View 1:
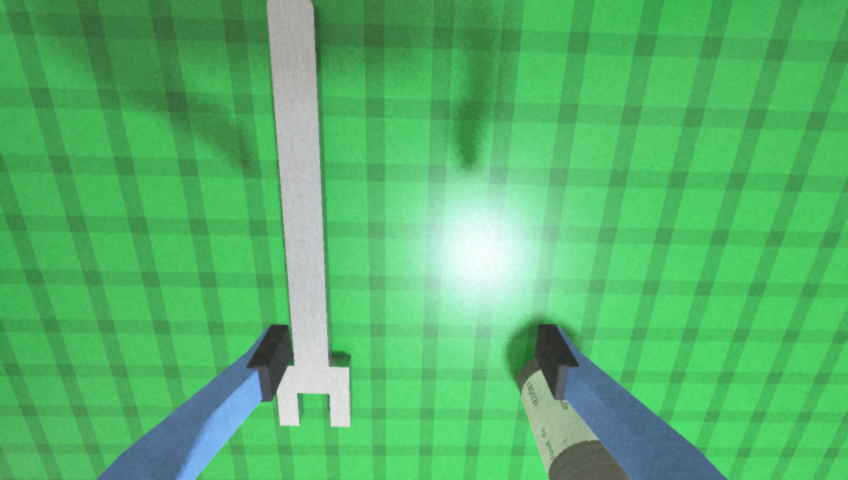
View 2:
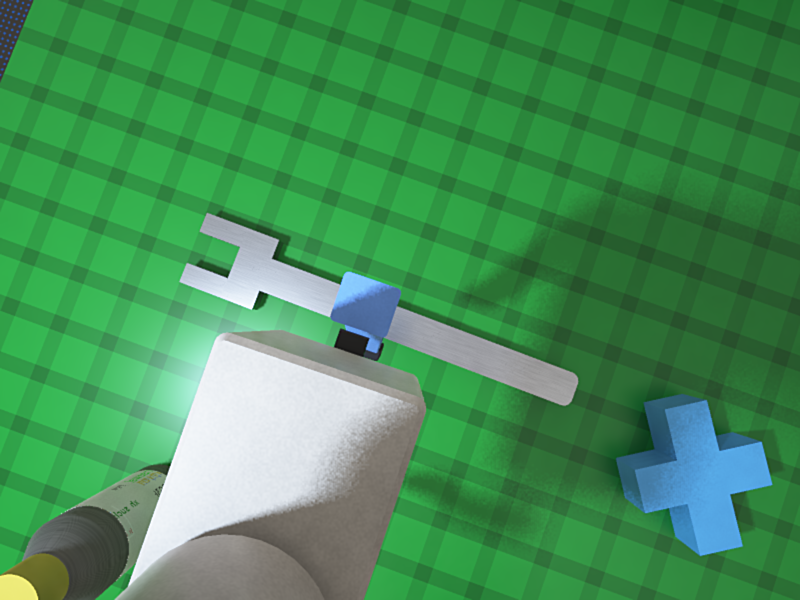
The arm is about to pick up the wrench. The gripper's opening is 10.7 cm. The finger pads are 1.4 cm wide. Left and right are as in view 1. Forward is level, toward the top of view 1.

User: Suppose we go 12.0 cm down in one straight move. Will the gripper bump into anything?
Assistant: Yes.
